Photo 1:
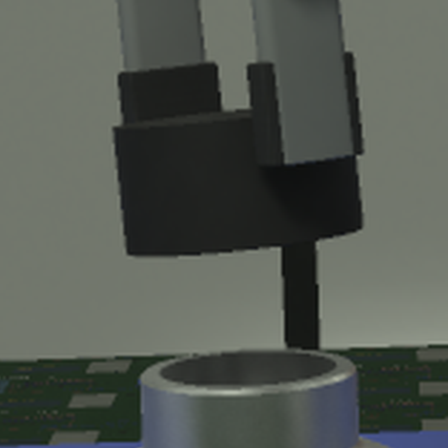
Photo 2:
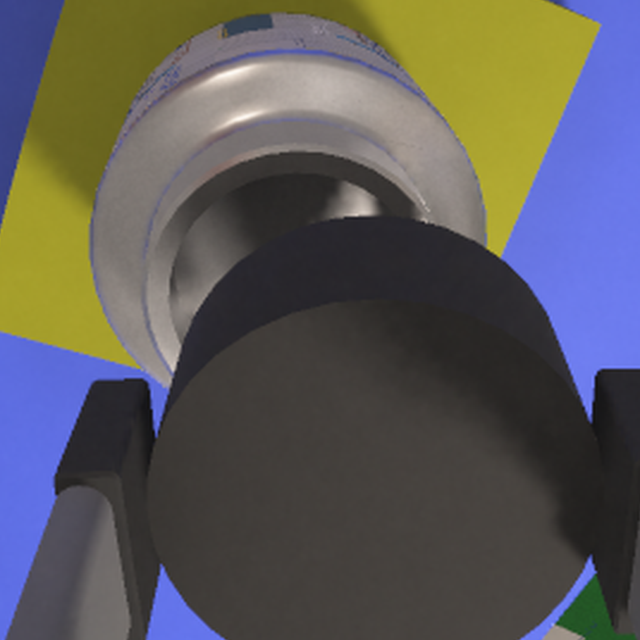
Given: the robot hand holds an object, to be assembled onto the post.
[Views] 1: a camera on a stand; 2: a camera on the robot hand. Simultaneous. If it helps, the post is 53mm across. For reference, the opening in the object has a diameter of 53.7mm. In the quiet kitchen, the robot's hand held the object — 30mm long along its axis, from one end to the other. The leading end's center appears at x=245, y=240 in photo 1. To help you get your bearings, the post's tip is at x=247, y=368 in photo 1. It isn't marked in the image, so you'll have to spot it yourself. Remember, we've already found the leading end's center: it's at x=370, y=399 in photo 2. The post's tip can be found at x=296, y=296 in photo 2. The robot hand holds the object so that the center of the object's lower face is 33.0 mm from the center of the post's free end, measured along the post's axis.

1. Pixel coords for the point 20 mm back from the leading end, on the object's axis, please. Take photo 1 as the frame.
x=236, y=157
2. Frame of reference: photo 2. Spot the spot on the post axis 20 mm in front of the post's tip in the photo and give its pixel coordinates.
x=303, y=342
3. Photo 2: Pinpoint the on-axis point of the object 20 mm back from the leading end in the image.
x=374, y=469
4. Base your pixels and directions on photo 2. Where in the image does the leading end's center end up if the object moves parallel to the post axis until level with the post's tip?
x=349, y=316
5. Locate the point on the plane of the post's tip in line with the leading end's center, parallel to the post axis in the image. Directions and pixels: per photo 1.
x=251, y=376
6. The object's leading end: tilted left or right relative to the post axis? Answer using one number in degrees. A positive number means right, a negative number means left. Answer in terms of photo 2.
5.3
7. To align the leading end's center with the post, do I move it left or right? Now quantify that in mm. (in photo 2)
8.1 mm left
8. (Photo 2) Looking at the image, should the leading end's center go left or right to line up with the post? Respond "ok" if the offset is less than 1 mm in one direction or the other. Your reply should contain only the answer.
left
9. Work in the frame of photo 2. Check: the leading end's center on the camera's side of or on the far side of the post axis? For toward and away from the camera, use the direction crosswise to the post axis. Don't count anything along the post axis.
far side
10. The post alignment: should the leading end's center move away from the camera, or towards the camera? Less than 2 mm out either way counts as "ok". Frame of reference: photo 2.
towards
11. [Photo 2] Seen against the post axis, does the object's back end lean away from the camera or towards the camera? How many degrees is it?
0.5° away
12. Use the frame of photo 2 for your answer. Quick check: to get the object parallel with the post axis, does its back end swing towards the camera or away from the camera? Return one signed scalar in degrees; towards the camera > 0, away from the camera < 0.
0.5
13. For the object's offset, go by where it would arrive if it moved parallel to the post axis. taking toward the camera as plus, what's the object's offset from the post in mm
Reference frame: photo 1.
+9.8 mm
